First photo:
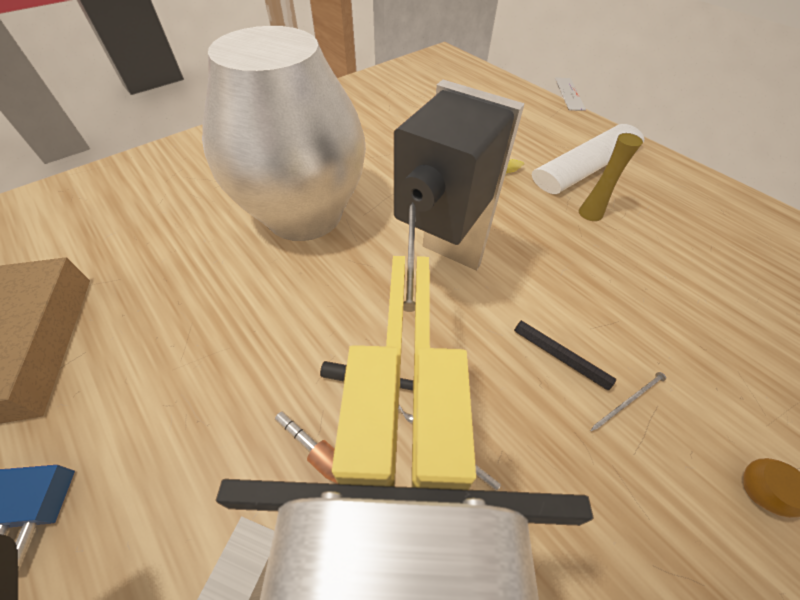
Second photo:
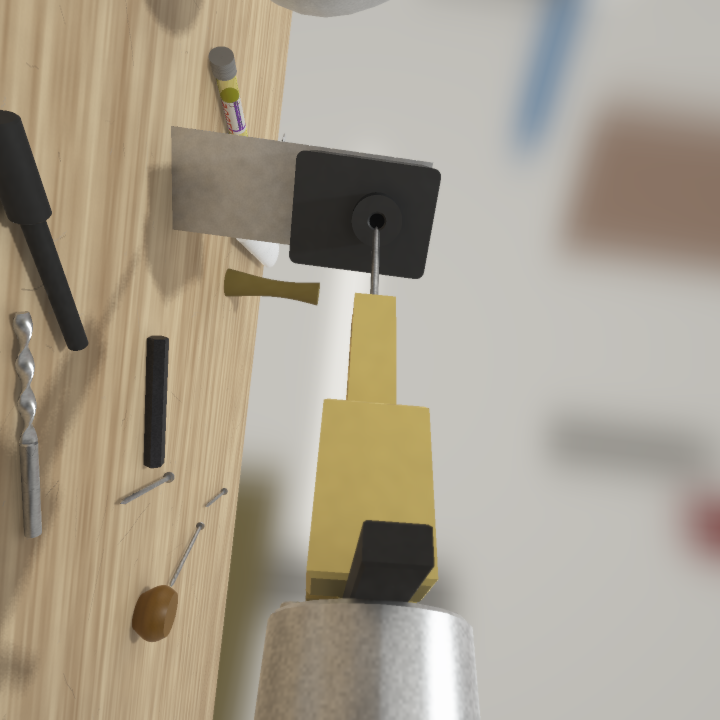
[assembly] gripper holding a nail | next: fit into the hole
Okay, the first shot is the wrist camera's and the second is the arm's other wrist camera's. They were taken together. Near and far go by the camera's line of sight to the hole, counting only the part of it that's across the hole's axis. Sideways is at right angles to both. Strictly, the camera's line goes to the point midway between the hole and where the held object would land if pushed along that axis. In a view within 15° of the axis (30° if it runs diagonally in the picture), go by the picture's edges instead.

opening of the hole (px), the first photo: (416, 194)
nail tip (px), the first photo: (412, 202)
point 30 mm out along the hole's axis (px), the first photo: (382, 231)
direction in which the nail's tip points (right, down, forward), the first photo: [0.04, -0.79, 0.61]
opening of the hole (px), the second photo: (376, 221)
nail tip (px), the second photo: (376, 226)
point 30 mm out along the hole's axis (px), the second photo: (378, 234)
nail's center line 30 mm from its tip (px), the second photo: (374, 284)
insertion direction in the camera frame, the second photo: [0.01, -0.39, 0.92]
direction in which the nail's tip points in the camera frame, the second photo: [0.04, -0.79, 0.61]
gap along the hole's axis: 5.8 mm
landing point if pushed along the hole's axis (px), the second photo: (376, 224)
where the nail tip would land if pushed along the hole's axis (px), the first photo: (418, 195)
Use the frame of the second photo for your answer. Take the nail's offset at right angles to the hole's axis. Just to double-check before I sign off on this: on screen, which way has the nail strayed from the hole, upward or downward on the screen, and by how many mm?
Downward, 1.2 mm
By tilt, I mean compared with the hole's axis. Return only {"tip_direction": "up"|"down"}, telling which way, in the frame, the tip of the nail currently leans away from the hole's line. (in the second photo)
{"tip_direction": "up"}
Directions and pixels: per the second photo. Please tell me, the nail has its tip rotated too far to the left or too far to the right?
Too far to the right.
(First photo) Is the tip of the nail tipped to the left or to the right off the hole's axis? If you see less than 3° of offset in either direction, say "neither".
left
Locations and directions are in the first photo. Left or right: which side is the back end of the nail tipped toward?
Right
